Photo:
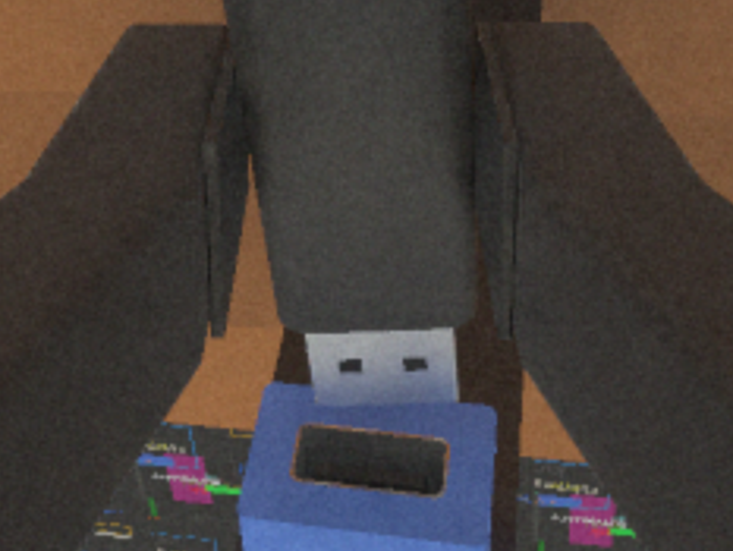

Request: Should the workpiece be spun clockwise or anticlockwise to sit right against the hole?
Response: clockwise
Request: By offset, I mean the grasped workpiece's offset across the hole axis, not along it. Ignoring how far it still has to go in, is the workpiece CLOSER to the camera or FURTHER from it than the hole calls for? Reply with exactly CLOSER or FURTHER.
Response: FURTHER
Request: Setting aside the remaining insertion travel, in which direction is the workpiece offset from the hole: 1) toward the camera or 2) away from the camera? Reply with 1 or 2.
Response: 2
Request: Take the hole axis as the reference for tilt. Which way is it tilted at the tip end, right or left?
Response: right
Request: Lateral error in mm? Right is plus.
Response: 1.6 mm
